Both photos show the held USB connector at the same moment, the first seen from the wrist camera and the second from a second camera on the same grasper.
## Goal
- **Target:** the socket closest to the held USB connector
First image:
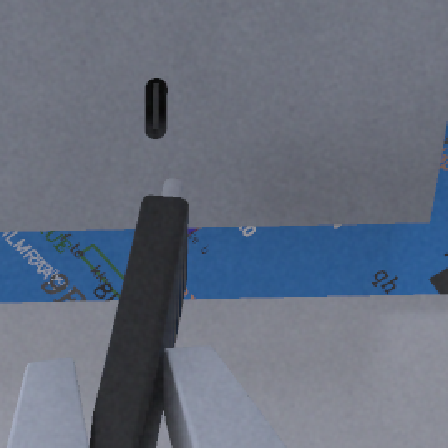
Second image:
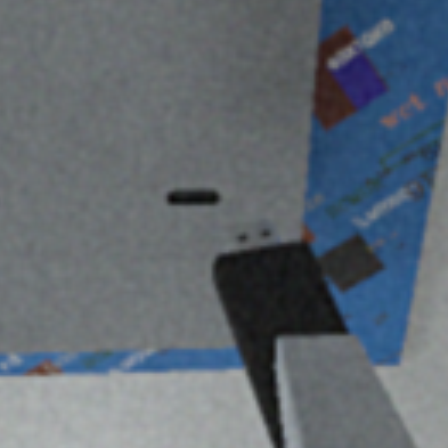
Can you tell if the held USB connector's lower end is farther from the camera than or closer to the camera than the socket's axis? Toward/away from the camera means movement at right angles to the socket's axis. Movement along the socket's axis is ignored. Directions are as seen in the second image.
closer

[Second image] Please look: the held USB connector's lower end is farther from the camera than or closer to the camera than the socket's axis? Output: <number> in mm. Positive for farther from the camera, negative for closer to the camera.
-1.1

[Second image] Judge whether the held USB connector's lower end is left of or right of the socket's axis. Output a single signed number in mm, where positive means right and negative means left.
+7.9

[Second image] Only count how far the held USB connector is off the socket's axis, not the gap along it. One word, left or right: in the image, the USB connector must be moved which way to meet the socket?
left

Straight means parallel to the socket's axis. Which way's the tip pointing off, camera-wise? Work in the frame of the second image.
Toward the camera.

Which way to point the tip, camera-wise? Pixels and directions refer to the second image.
Away from the camera.

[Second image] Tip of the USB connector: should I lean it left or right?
Right.

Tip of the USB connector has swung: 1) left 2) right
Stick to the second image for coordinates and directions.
1
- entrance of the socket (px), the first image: (155, 109)
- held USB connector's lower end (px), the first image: (173, 201)
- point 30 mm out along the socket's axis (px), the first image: (166, 225)
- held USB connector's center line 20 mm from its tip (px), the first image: (150, 314)
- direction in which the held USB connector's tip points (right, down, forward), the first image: [0.19, -0.77, 0.60]
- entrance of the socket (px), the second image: (193, 198)
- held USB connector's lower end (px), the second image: (247, 226)
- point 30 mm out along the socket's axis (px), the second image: (202, 317)
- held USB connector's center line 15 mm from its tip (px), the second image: (276, 299)
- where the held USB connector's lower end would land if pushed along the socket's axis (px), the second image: (241, 187)
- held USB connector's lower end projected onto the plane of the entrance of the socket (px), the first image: (169, 162)

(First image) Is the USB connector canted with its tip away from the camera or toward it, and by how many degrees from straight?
Tip toward the camera, 11°

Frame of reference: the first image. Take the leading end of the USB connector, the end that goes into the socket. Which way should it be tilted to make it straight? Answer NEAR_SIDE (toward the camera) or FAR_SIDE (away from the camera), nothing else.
FAR_SIDE
